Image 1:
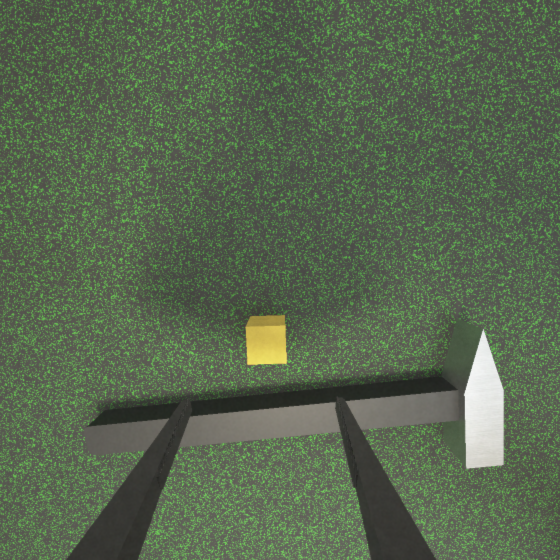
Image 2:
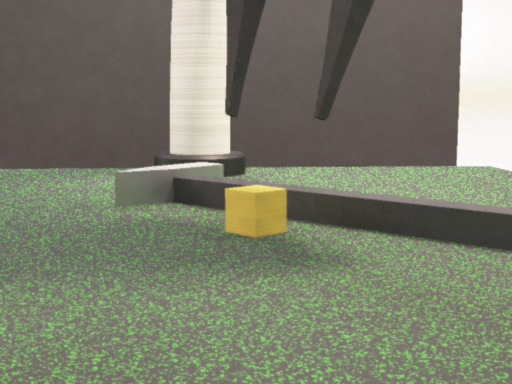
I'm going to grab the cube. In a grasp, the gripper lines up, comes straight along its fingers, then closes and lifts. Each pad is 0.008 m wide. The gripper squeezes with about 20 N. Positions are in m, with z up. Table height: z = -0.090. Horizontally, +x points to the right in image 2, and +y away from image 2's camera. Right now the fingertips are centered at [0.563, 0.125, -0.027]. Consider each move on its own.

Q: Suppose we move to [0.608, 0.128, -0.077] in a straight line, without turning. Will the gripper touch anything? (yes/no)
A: yes

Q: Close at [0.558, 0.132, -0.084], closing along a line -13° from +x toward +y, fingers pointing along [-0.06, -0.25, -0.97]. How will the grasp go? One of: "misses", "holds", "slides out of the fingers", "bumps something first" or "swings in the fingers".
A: slides out of the fingers

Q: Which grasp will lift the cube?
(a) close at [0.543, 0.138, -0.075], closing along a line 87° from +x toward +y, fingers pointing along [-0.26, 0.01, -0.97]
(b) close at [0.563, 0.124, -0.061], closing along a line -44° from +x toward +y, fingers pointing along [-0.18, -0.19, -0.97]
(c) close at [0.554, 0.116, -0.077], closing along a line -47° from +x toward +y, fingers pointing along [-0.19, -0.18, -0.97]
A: (c)
